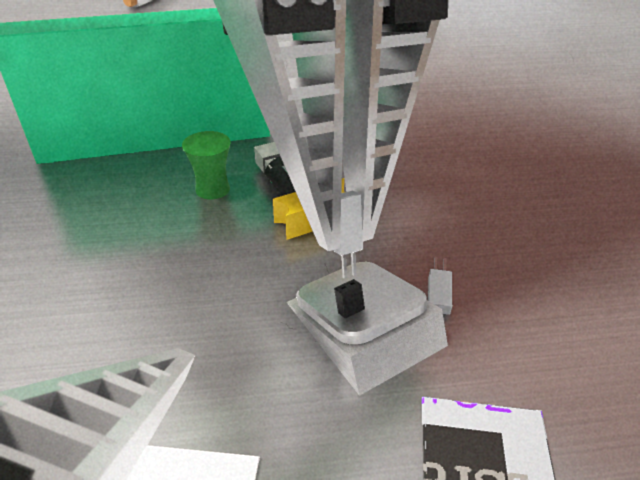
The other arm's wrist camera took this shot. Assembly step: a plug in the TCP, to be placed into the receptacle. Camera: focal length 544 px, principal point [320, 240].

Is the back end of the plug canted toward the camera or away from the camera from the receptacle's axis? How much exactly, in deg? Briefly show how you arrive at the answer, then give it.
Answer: Tip at [349, 276]
20 mm back along its center line: [346, 217]
If it were straight, that would be at [341, 219]
The difference has a component of 1.4 px away from the camera
At about 1.34 px/mm, that's 1.4 / 1.34 = 1.0 mm
Its back end leans asin(1.0 / 20) = 3° that way, so its tip points toward the camera
Final answer: Away, 3°
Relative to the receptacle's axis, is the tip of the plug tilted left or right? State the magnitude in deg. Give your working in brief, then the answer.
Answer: Tip at [349, 276]
20 mm back along its center line: [346, 217]
If it were straight, that would be at [341, 219]
The difference has a component of 5.5 px right
At about 3.3 px/mm, that's 5.5 / 3.3 = 1.7 mm
Its back end leans asin(1.7 / 20) = 5° that way, so its tip points left
Final answer: Left, 5°
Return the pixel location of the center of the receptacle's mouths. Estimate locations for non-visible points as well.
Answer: [347, 285]
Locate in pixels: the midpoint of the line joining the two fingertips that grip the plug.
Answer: [346, 241]
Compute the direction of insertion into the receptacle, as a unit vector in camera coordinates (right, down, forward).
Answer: [0.15, 0.89, 0.43]
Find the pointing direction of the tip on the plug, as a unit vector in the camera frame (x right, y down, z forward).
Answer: [0.07, 0.92, 0.39]
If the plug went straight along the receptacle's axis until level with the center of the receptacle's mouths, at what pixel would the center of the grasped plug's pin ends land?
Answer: [350, 284]
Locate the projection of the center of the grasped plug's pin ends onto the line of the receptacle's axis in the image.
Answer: [346, 277]
